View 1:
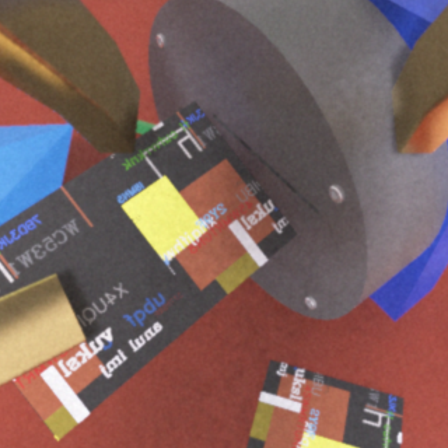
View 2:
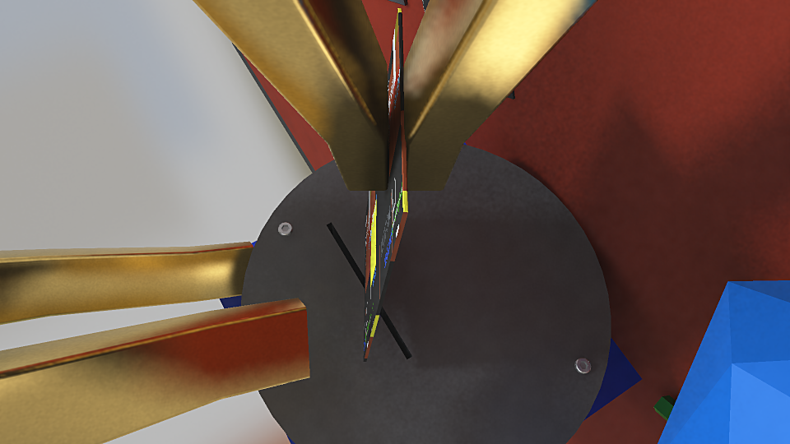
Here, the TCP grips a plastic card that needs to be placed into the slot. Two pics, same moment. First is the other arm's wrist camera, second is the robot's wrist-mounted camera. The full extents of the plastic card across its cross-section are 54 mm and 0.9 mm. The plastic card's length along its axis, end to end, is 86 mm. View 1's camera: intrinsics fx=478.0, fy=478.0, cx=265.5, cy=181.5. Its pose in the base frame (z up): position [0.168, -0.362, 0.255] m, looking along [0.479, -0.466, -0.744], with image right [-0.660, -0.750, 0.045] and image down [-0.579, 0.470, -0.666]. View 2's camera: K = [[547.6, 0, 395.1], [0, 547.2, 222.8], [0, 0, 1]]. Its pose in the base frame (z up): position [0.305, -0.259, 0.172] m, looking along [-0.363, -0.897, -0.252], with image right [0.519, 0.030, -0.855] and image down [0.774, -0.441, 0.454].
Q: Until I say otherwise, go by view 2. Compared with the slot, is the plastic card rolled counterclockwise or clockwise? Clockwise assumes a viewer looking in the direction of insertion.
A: clockwise
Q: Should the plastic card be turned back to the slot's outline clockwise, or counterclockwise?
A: counterclockwise
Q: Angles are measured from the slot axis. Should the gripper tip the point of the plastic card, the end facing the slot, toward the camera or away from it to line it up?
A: Away from it
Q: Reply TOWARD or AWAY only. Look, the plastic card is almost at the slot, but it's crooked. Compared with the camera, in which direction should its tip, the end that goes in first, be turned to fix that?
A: AWAY
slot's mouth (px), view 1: [261, 159]
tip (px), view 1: [246, 167]
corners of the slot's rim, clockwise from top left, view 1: [213, 113], [318, 210], [317, 214], [213, 118]
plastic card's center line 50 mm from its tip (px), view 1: [113, 266]
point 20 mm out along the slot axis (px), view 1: [210, 187]
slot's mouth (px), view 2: [367, 287]
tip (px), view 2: [366, 281]
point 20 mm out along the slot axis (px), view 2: [367, 268]
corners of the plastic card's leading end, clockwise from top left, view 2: [365, 215], [368, 216], [366, 357], [363, 357]
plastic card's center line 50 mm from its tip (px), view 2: [382, 197]
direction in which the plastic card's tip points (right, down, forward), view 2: [-0.13, 0.52, 0.85]
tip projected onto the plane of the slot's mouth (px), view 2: [366, 287]
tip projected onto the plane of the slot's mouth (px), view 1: [261, 159]
